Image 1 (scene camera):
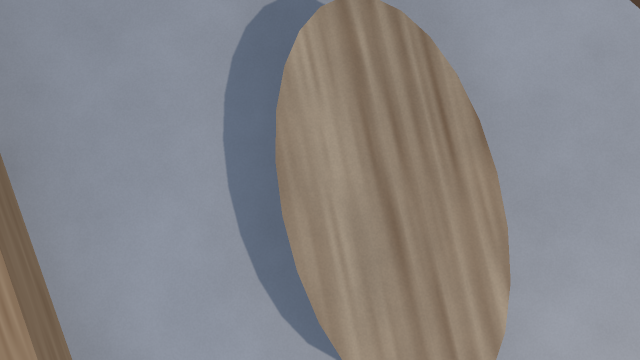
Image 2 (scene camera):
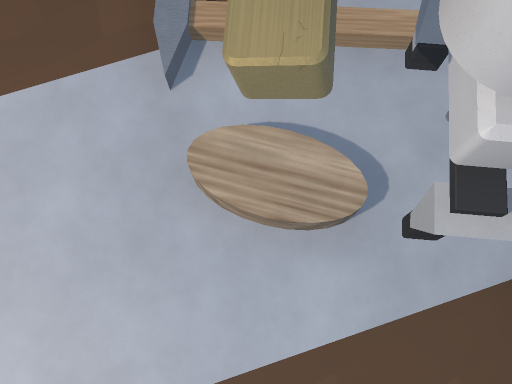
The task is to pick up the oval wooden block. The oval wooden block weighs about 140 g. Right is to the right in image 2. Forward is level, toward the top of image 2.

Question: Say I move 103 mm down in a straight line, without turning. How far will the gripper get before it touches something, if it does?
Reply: All the way
